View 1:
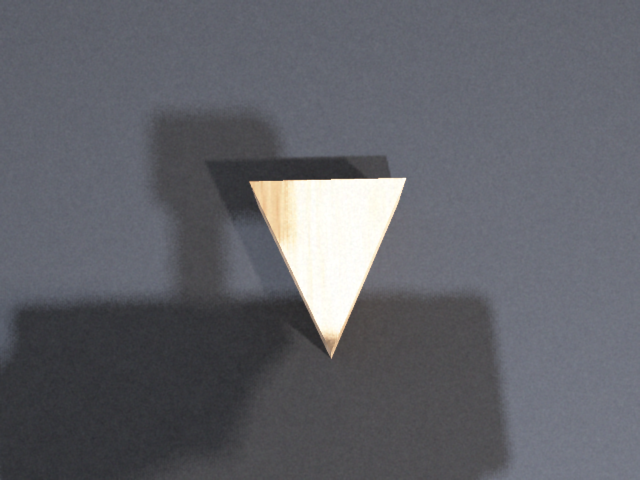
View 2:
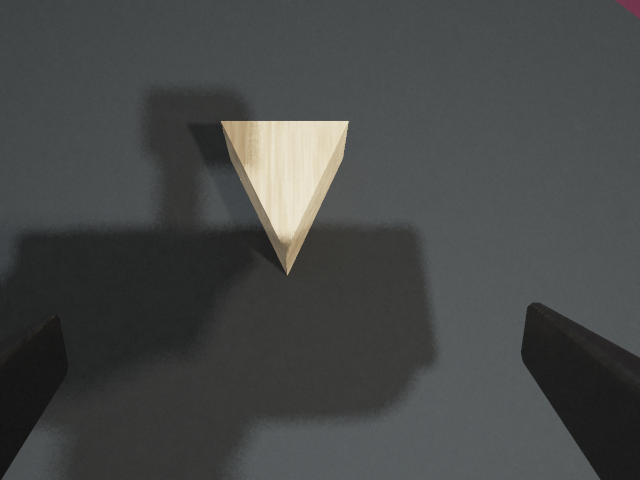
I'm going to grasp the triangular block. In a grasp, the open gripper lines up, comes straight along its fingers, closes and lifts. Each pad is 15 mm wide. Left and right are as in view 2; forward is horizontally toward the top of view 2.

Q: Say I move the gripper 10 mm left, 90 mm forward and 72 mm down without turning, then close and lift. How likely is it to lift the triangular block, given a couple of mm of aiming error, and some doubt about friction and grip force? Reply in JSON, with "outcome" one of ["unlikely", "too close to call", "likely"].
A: {"outcome": "unlikely"}
